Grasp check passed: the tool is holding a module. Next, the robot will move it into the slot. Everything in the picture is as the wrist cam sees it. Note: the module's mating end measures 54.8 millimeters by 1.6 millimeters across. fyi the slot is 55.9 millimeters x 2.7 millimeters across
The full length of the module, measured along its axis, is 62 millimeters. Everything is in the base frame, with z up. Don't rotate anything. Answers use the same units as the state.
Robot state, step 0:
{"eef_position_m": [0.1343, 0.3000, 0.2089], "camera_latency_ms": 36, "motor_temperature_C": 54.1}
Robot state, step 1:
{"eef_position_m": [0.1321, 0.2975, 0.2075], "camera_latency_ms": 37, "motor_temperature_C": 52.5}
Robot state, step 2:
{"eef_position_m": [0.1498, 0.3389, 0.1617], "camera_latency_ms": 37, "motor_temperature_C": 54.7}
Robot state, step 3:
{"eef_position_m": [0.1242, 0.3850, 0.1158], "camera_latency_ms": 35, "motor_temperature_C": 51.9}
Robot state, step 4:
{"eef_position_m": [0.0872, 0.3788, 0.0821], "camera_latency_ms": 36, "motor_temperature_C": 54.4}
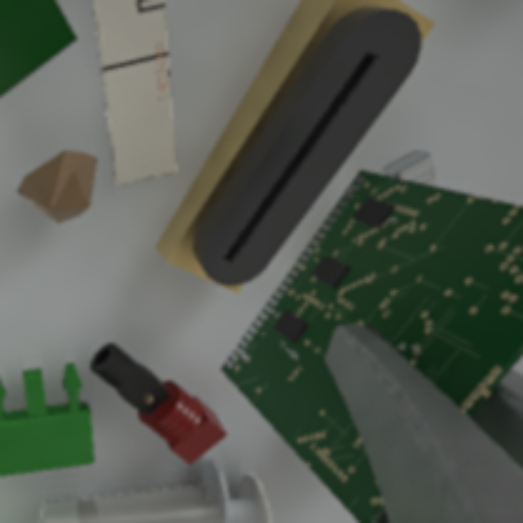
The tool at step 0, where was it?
[0.1343, 0.3000, 0.2089]
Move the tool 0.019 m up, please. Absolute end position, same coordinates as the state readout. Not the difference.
[0.0872, 0.3788, 0.1011]
